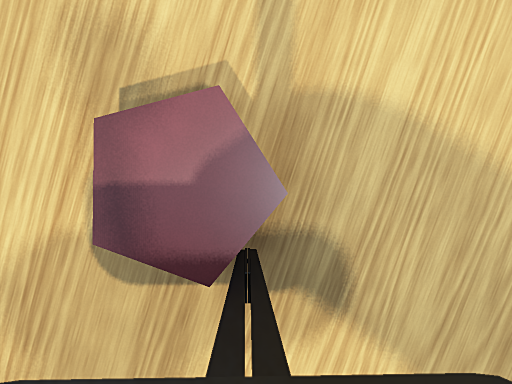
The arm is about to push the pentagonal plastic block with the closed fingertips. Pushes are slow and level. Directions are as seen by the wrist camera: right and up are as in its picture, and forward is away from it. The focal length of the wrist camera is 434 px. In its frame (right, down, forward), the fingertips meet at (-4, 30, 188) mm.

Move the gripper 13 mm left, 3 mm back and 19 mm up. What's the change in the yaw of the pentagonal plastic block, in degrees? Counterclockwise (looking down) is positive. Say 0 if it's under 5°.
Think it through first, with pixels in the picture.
The push goes from (247, 262) to (216, 219).
In the picture, it goes mostly up.
The center of mass is at (186, 182).
The push's line passes through the center of mass.
Pushing up, through the center of mass, slides it with almost no turn.
Answer: 0

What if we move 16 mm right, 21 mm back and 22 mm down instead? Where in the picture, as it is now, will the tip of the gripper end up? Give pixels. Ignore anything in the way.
(288, 328)

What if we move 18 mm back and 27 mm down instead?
(246, 339)

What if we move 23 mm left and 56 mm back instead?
(167, 292)
